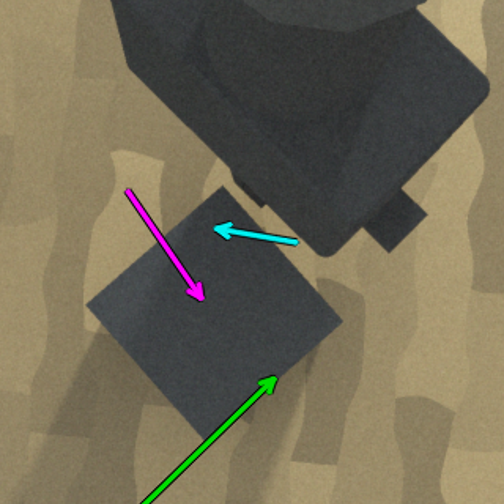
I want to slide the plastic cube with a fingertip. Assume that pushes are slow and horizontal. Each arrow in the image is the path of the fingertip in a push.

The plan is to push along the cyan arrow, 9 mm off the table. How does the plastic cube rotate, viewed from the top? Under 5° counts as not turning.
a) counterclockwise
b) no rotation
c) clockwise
a
